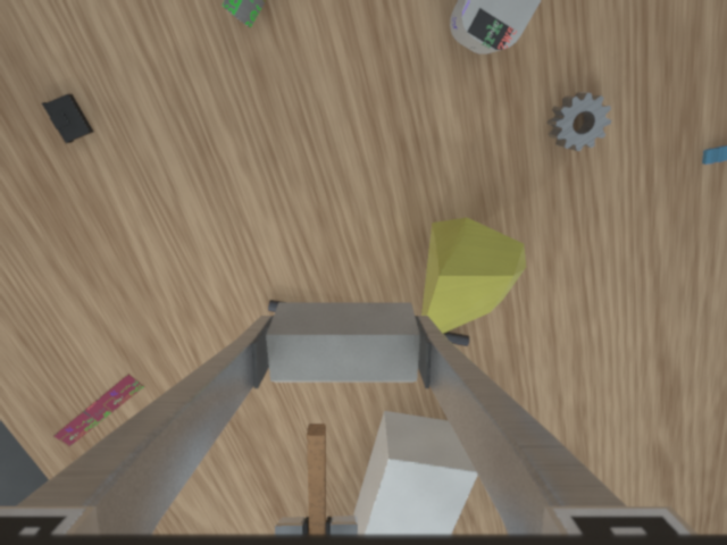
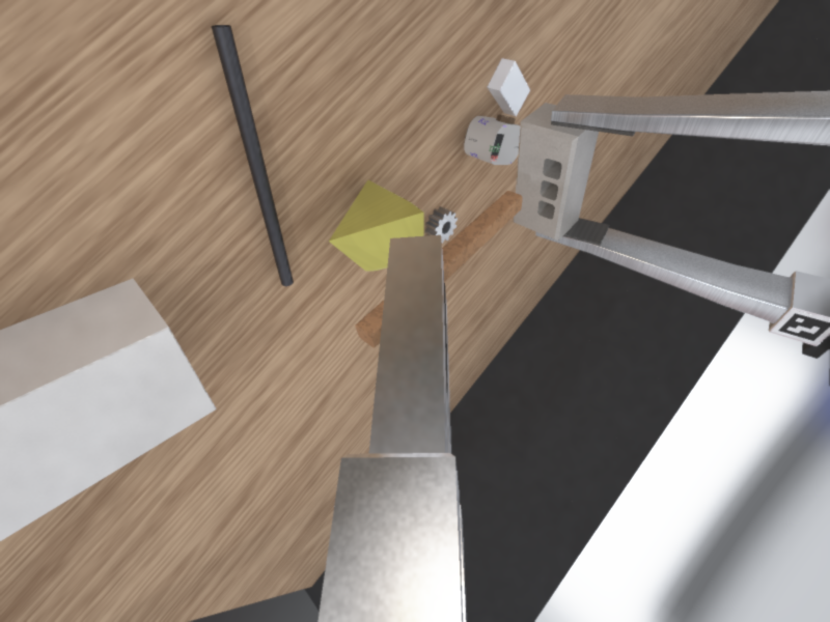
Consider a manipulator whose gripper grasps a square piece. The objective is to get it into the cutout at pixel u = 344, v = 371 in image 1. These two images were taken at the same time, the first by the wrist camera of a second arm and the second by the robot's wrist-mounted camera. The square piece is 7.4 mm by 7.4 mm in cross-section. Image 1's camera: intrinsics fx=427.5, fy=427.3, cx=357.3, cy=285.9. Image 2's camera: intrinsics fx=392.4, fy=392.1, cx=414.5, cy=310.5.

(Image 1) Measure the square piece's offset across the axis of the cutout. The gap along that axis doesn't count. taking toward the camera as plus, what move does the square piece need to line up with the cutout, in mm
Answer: +1 mm
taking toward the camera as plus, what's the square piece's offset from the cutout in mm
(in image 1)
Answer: -1 mm
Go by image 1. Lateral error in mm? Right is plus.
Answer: -12 mm
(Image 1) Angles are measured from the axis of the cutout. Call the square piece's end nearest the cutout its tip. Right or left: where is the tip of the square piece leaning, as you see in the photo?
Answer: right
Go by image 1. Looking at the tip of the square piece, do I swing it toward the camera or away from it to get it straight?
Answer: Toward
